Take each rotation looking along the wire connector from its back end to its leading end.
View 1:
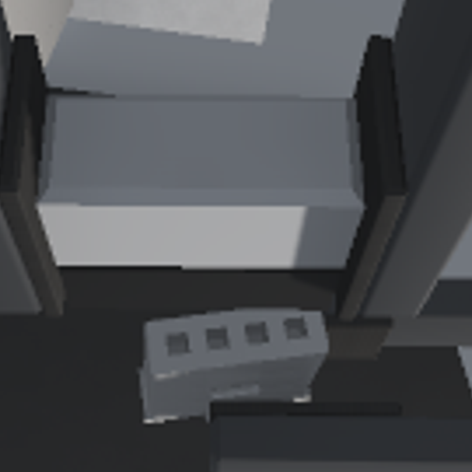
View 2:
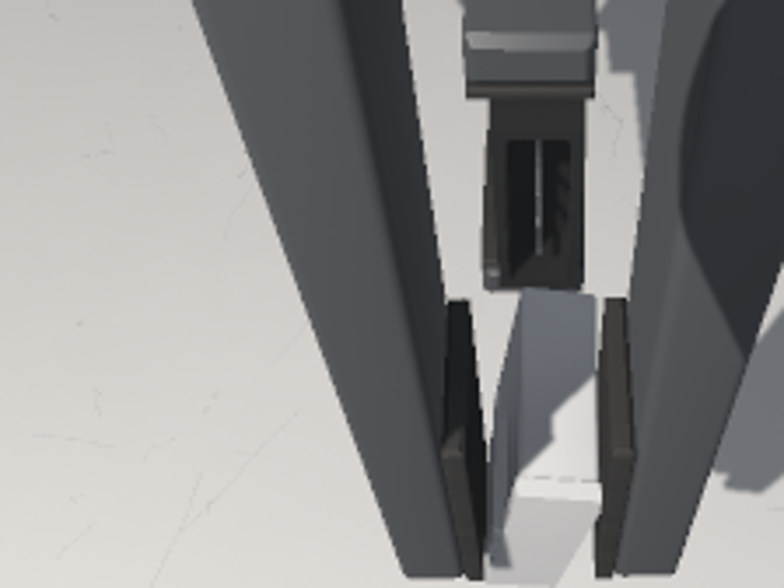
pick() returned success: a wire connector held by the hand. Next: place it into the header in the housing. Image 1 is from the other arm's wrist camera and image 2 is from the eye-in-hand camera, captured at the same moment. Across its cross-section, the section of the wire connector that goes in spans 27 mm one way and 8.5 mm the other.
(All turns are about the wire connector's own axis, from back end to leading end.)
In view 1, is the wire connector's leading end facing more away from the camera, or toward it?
Toward

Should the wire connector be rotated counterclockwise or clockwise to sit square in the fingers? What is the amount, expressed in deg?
Counterclockwise, 10°
